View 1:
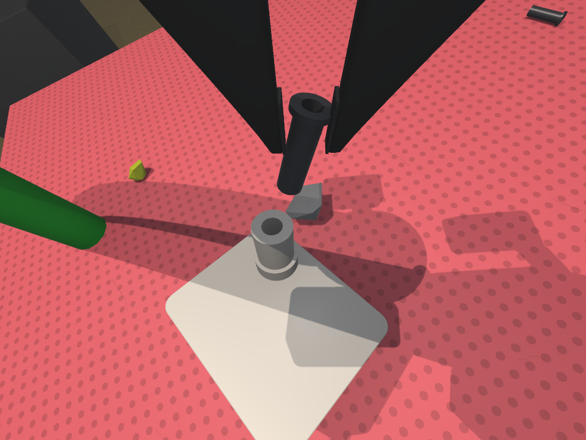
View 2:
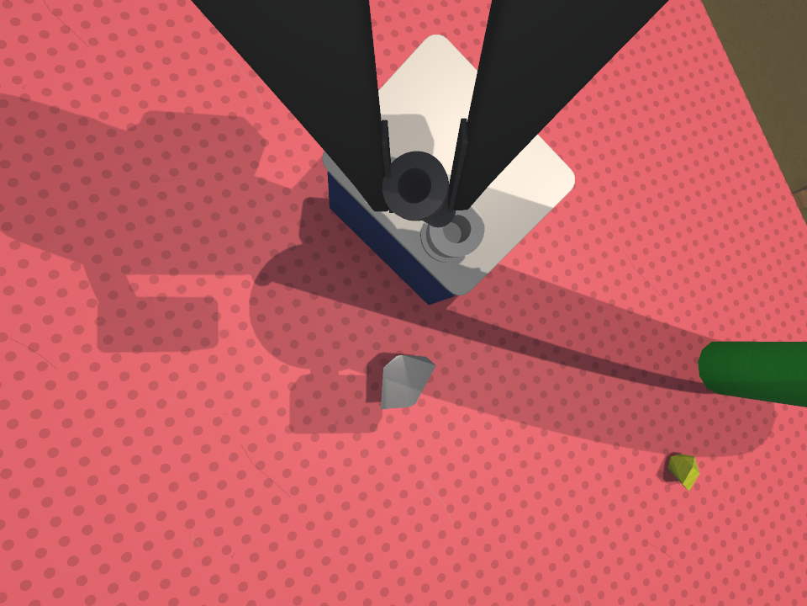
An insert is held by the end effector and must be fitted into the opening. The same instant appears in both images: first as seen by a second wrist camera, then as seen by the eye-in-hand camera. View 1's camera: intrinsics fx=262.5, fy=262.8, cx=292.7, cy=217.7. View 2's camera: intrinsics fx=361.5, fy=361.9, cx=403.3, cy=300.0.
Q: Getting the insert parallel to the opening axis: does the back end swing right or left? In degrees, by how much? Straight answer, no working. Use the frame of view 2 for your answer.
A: 13 deg right
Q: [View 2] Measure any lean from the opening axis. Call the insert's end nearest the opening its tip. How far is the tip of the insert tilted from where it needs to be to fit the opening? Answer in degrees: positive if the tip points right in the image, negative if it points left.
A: +13°
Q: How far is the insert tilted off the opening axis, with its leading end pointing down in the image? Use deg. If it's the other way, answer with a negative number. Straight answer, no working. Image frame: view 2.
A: 0
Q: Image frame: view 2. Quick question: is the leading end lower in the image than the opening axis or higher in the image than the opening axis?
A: higher
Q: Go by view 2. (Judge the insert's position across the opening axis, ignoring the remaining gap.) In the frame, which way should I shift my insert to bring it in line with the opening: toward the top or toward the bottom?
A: bottom
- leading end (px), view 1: [289, 185]
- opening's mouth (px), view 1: [272, 226]
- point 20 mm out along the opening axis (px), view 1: [267, 197]
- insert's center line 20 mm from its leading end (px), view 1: [302, 141]
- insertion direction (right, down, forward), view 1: [0.02, 0.60, 0.80]
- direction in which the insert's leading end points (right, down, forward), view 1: [-0.21, 0.58, 0.79]
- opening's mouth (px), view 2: [457, 229]
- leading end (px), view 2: [438, 210]
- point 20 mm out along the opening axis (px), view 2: [465, 223]
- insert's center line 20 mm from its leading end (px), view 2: [425, 197]
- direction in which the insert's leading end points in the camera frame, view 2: [0.24, -0.10, 0.97]
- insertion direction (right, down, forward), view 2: [0.01, -0.11, 0.99]
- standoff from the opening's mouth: 29.4 mm
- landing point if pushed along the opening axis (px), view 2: [431, 221]
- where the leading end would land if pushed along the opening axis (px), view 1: [291, 230]
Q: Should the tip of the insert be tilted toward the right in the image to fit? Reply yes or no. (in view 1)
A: yes
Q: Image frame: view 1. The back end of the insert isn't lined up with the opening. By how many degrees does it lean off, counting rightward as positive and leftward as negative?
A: +13°
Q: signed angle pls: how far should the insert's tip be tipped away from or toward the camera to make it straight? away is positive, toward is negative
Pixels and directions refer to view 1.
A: -2°
